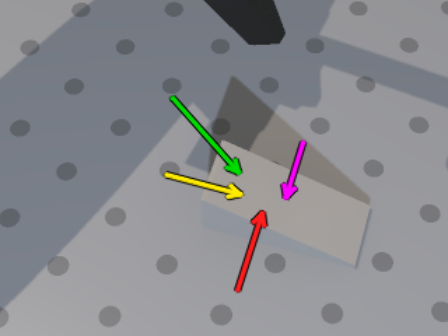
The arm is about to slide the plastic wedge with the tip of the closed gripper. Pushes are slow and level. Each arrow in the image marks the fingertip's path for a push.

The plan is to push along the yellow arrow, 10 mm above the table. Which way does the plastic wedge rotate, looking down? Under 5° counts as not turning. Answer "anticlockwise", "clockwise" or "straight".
straight
